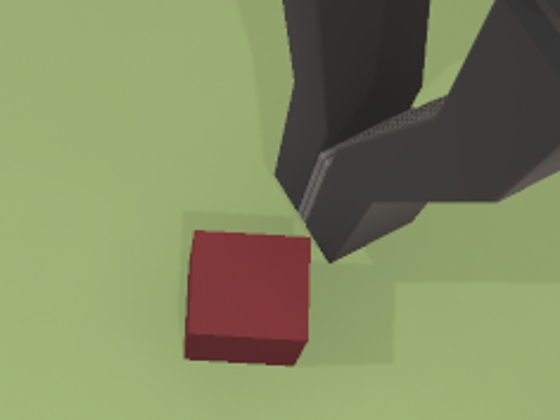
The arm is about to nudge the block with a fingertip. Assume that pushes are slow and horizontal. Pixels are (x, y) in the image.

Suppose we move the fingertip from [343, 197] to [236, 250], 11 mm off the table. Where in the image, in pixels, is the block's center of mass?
[245, 300]

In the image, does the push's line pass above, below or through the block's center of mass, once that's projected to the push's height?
Above it

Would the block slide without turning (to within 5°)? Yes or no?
No
